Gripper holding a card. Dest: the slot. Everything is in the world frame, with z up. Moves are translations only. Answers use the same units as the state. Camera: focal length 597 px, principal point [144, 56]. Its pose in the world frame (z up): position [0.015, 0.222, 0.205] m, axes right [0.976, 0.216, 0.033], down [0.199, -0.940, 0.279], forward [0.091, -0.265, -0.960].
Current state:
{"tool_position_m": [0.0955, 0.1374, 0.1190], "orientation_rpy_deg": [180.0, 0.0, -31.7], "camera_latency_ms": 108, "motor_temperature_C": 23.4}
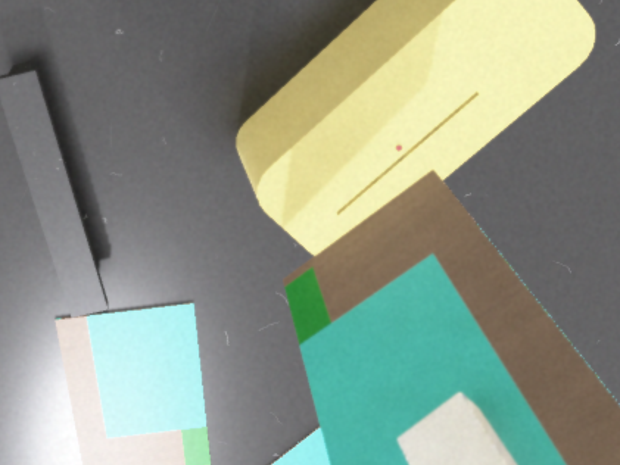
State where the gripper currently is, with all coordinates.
[0.0955, 0.1374, 0.1190]
